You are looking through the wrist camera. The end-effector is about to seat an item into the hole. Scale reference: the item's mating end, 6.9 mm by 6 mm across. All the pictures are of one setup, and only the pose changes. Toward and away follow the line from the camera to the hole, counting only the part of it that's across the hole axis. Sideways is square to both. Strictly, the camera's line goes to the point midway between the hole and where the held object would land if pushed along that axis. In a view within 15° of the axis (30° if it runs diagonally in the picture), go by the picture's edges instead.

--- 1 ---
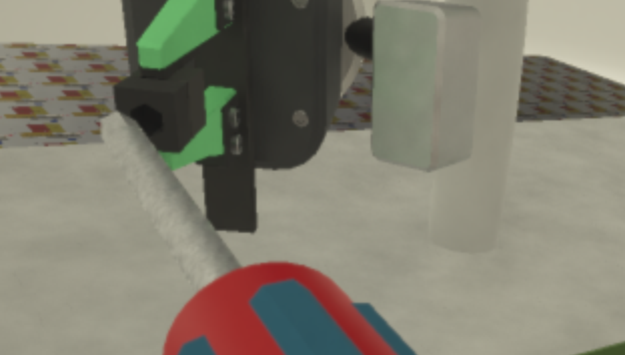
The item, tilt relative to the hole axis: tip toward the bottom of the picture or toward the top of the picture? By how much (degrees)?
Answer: up, 4 degrees
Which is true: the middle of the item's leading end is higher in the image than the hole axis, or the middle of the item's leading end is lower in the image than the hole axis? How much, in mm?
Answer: higher, 2.0 mm
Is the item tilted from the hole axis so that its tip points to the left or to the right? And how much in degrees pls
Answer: left, 28 degrees
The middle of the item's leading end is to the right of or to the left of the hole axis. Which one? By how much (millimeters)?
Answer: left, 1.1 mm

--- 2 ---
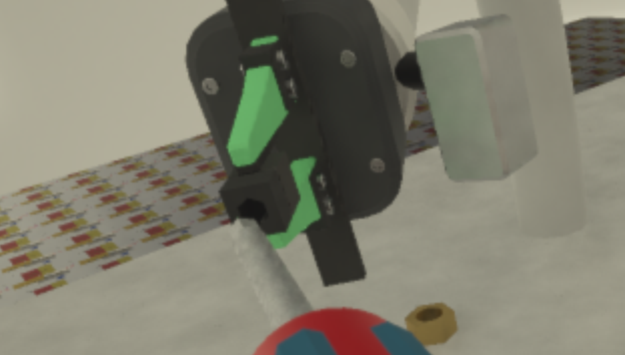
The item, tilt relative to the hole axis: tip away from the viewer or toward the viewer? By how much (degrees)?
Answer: away, 18 degrees
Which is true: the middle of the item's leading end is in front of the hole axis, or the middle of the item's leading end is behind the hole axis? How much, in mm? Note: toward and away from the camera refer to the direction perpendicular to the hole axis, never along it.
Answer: in front, 1.2 mm
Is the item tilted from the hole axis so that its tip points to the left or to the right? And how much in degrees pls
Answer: left, 12 degrees
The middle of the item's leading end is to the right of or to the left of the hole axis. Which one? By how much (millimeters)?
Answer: right, 0.4 mm

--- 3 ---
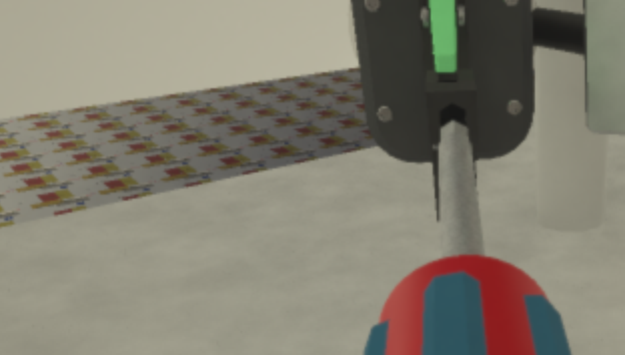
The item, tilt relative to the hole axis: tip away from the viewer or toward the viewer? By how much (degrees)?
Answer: 0 degrees
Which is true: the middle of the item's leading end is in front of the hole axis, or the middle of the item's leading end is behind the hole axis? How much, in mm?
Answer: 0.0 mm
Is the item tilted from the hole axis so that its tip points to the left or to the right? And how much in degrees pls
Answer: 0 degrees
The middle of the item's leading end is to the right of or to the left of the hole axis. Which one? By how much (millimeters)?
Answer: 0.0 mm

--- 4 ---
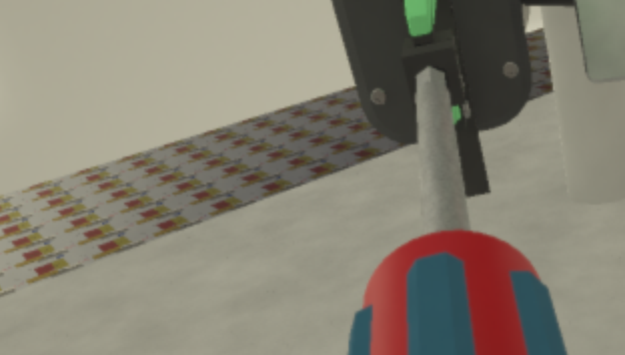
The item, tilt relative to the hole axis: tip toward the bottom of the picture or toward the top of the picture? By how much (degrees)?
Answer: up, 5 degrees
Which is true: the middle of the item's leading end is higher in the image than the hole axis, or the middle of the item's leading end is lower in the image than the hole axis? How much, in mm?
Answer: higher, 2.0 mm
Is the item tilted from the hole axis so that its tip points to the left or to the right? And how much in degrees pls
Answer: left, 2 degrees
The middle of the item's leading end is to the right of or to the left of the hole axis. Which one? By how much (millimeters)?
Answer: left, 0.5 mm

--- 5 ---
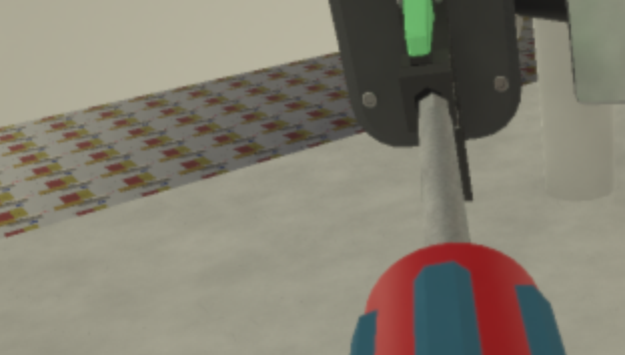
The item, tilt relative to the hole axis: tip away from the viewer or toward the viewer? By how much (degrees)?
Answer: toward, 1 degree
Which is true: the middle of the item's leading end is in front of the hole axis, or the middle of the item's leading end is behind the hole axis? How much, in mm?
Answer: in front, 2.0 mm
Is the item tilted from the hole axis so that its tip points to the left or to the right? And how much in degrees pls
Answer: left, 2 degrees
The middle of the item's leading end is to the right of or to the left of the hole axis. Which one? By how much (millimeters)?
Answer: right, 1.1 mm

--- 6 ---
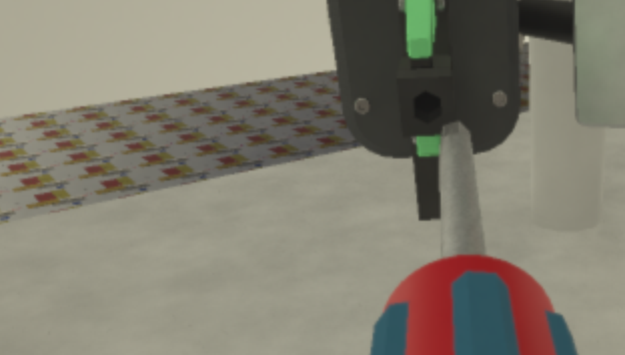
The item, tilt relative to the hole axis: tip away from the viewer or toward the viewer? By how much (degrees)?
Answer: 0 degrees
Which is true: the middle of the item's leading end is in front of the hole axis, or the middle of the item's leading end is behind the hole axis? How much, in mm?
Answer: behind, 5.9 mm
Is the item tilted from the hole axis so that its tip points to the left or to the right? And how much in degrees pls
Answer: 0 degrees
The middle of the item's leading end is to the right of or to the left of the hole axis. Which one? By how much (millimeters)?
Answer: right, 6.1 mm

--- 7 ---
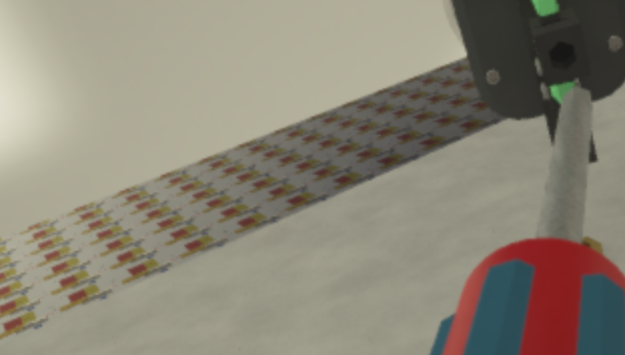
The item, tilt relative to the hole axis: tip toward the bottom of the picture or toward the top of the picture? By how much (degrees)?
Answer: up, 2 degrees
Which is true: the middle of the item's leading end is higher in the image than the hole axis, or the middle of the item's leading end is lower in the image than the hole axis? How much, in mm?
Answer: lower, 3.2 mm
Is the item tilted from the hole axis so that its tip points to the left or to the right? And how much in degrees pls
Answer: right, 8 degrees
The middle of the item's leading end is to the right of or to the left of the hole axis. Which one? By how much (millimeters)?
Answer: right, 0.9 mm

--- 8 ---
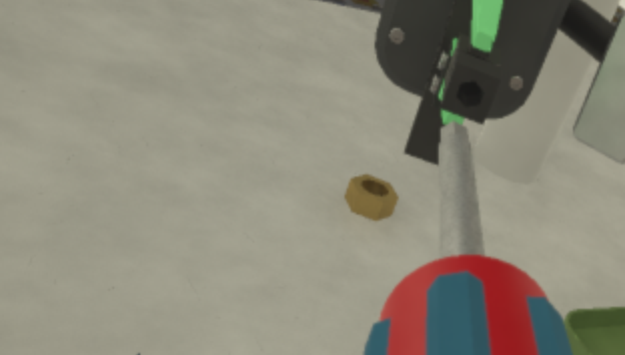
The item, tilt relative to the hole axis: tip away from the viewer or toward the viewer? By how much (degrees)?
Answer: away, 8 degrees
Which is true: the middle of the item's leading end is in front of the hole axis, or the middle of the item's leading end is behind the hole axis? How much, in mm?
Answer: in front, 0.7 mm
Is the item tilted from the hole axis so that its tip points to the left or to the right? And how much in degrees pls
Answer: left, 3 degrees
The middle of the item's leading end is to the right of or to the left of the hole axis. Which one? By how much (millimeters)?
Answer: left, 2.8 mm
